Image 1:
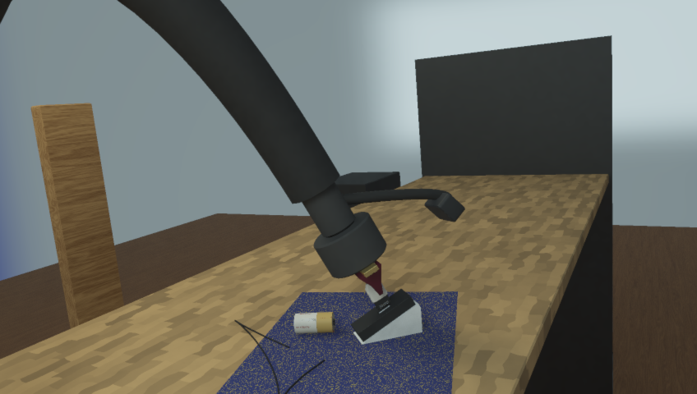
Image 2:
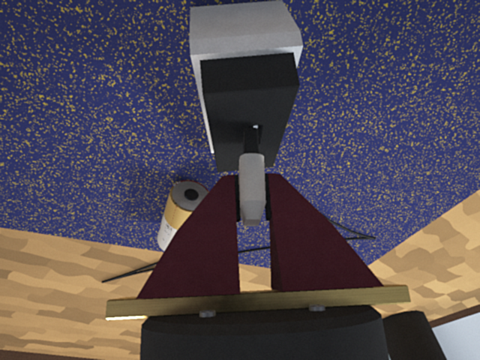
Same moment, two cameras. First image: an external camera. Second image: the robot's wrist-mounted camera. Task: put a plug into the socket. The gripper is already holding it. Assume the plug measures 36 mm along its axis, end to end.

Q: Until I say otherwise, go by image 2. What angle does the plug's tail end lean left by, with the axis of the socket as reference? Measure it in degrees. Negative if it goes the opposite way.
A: 5
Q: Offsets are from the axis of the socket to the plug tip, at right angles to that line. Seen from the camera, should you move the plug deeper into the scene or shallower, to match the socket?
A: Deeper
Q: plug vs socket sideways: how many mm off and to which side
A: 2.2 mm, left
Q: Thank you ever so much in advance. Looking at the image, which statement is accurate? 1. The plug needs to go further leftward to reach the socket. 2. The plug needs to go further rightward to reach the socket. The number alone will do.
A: 2
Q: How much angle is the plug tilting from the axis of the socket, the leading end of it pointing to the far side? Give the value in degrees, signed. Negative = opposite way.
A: 3
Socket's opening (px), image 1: (384, 308)
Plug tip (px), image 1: (384, 305)
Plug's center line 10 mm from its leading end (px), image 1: (380, 298)
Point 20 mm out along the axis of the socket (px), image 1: (376, 296)
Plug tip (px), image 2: (250, 138)
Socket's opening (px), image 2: (254, 135)
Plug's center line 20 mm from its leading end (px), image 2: (251, 183)
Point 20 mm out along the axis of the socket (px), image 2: (260, 179)
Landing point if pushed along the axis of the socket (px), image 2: (249, 133)
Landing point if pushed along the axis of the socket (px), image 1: (385, 306)
